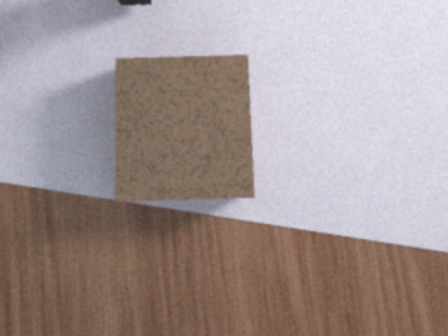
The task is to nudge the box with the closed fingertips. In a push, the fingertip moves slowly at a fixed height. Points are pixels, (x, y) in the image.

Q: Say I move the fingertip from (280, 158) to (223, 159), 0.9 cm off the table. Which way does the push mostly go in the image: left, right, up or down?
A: left

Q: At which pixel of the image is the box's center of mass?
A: (184, 127)

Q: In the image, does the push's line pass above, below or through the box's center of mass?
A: Below it

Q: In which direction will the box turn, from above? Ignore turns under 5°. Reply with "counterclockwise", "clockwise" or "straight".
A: clockwise
